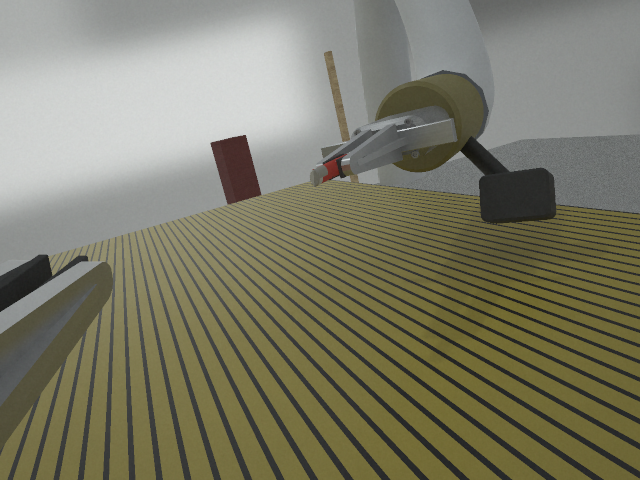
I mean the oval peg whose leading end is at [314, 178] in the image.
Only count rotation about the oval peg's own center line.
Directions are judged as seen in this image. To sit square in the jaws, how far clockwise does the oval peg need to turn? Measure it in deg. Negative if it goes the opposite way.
-13
